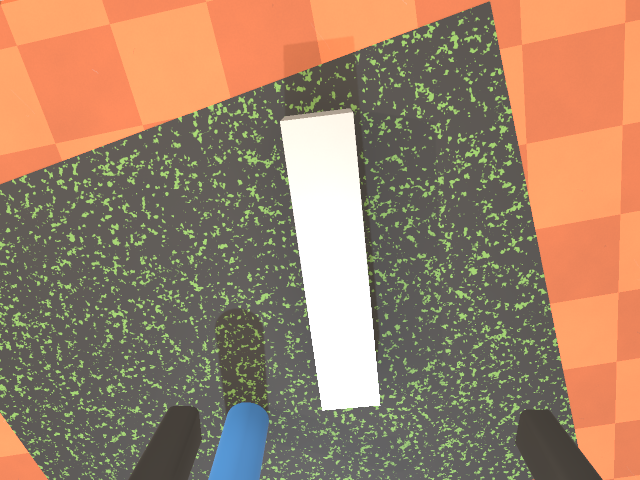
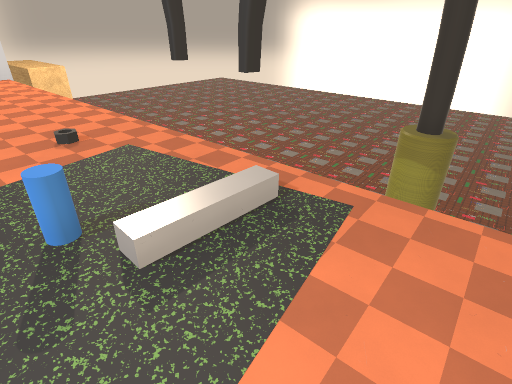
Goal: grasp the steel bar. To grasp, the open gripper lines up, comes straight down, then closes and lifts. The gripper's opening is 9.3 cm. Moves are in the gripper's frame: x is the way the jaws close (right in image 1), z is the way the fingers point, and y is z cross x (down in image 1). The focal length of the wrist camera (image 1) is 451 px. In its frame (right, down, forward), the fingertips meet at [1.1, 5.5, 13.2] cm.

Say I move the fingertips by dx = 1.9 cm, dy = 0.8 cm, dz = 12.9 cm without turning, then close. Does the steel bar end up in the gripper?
Yes.

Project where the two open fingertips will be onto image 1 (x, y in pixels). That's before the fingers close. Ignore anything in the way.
[295, 272] and [459, 273]
